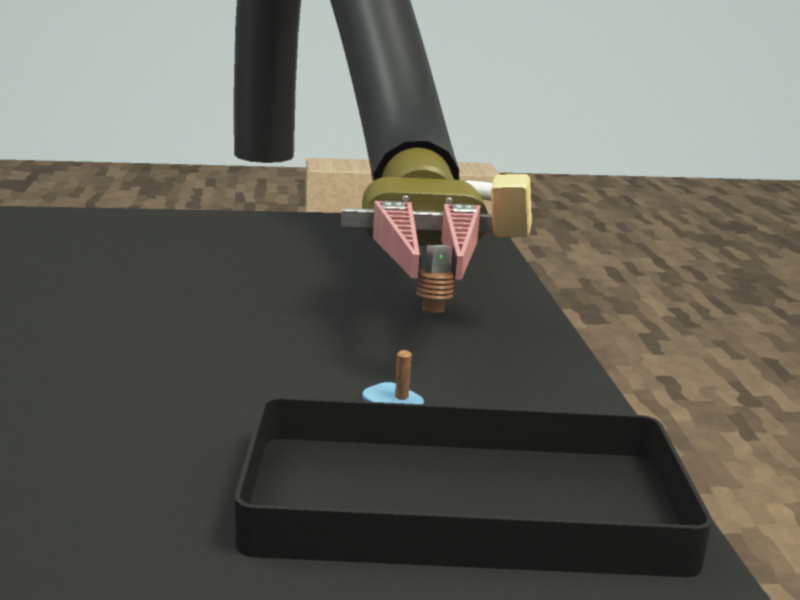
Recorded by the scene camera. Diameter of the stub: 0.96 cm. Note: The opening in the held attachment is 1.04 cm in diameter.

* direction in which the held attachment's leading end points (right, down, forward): [-0.07, 0.98, 0.21]
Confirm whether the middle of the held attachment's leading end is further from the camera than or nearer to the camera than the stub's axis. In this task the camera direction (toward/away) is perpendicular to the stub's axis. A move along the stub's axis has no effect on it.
further
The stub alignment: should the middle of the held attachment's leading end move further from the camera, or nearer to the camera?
nearer
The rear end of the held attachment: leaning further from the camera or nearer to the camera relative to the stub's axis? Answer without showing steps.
further
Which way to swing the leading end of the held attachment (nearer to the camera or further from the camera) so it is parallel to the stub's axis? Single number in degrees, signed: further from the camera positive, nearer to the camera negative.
10
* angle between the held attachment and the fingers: 81 deg
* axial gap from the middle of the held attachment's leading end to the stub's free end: 19.9 mm
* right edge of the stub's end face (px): (409, 352)
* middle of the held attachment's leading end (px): (433, 310)
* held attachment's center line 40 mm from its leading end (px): (438, 253)
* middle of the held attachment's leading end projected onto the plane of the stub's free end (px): (431, 336)
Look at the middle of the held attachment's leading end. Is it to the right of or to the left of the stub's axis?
right
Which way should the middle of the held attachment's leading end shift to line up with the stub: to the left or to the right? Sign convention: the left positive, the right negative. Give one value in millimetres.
17.4
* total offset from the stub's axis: 33.9 mm
